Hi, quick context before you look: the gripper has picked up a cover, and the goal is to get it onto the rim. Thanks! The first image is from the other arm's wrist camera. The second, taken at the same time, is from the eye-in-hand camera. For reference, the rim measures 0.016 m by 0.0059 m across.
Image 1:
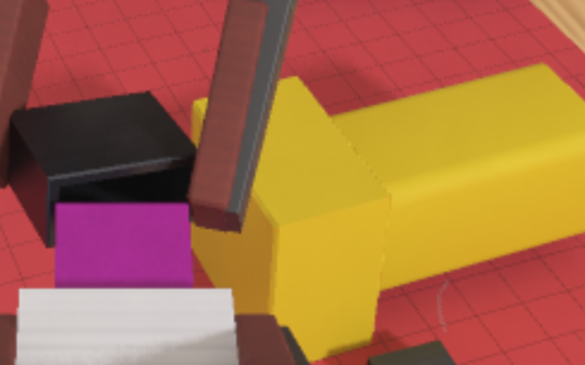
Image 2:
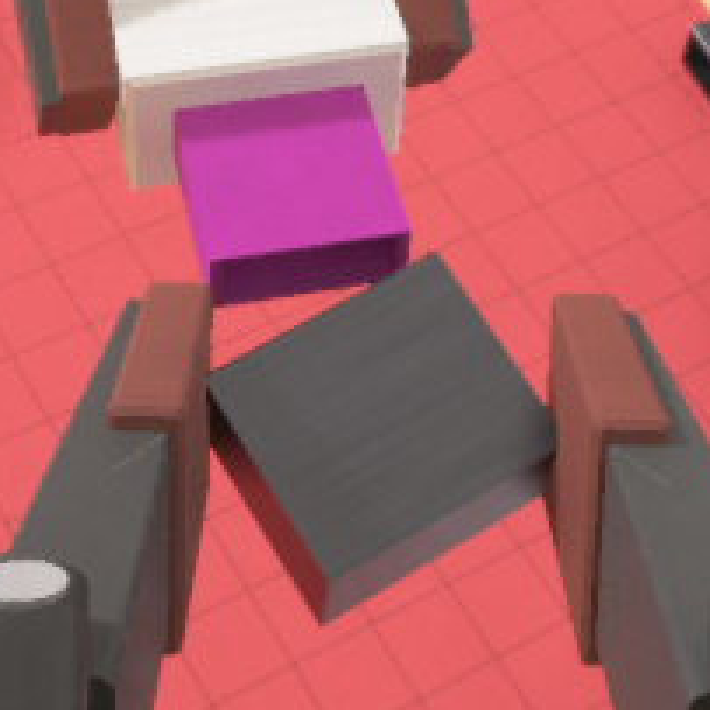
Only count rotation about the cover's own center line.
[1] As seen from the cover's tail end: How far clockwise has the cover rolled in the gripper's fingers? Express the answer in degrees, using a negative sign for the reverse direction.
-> 3
